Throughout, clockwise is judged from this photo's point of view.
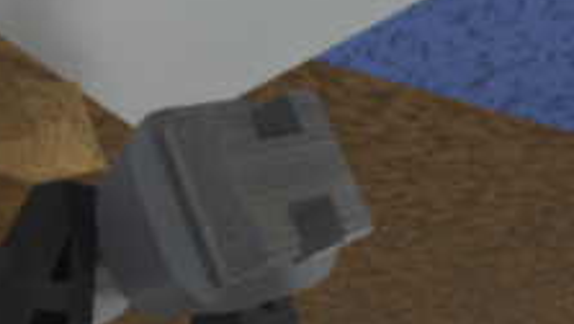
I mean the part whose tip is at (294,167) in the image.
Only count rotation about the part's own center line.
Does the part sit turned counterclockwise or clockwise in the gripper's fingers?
Counterclockwise
